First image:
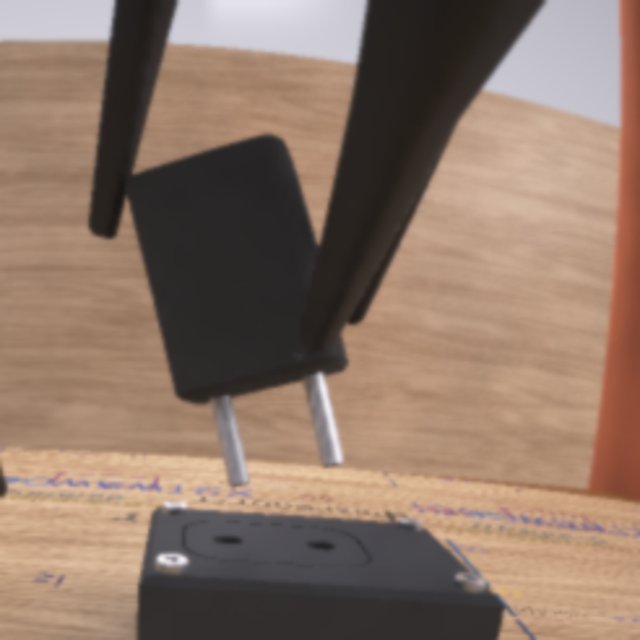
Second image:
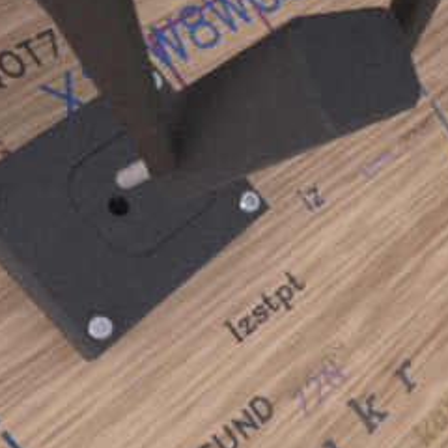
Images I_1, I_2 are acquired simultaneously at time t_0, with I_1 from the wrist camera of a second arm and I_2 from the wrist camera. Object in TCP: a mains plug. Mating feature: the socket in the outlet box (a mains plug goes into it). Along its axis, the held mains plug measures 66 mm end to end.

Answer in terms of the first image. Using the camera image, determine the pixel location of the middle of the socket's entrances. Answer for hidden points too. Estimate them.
(274, 542)
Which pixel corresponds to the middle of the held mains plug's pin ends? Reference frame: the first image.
(286, 476)
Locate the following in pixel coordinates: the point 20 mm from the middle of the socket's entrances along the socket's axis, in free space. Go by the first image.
(282, 443)
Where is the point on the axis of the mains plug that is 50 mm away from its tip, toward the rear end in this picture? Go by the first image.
(228, 237)
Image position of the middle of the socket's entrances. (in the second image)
(146, 185)
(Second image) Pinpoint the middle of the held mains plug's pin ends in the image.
(153, 170)
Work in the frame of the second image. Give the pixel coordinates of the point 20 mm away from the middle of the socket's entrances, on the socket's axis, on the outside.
(163, 160)
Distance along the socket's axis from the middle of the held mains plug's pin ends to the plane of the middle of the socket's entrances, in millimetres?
13.7 mm
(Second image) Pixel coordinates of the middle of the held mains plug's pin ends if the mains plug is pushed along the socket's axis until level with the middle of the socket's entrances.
(142, 186)
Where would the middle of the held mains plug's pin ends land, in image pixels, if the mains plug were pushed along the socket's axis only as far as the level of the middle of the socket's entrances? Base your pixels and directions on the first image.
(280, 543)
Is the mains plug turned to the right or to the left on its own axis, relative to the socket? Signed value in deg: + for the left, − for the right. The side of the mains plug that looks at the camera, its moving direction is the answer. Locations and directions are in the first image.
15
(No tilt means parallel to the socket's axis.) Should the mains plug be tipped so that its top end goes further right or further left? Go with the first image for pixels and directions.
right
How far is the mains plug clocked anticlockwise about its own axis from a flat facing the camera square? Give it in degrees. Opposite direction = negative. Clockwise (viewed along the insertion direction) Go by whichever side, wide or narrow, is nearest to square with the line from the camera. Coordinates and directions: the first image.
-9
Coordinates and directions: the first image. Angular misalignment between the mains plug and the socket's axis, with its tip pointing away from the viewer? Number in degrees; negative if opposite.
-11
